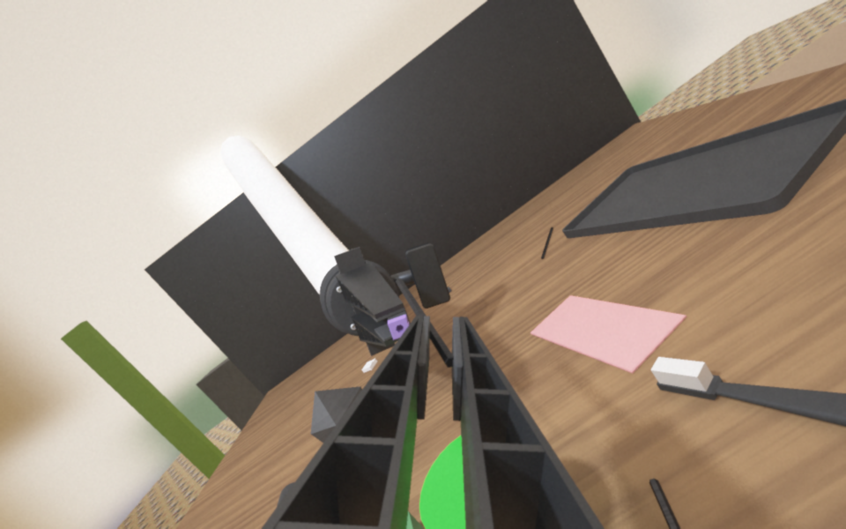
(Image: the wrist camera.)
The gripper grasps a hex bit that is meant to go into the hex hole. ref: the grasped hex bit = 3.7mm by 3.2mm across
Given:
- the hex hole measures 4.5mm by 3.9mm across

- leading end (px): (399, 281)
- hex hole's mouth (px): (399, 328)
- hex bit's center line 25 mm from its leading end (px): (409, 297)
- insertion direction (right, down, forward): [-0.09, -0.10, 0.99]
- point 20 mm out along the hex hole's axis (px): (400, 339)
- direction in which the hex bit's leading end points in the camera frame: [-0.25, -0.24, 0.94]
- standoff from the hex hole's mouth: 0.8 cm
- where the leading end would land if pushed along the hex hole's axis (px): (399, 279)

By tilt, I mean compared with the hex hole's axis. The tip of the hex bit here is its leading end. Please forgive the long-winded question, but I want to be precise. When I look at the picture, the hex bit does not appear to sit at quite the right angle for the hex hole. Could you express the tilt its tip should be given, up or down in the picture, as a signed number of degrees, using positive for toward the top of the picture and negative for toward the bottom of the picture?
-8°

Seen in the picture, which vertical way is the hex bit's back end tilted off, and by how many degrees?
Down, 8°

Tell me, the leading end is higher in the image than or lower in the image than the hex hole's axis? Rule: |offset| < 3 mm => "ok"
higher

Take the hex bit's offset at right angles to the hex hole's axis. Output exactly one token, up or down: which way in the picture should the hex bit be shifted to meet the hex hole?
down

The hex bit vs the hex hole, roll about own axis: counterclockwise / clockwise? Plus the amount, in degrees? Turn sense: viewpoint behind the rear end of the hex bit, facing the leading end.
Hard to tell from this view: somewhere between 39 deg clockwise and 5 deg clockwise. I'd look again from closer, or from another side.

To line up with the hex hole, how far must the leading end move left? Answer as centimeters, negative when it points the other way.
0.0

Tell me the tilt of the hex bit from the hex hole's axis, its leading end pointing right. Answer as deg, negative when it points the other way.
-10

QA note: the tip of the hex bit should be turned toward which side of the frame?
Right
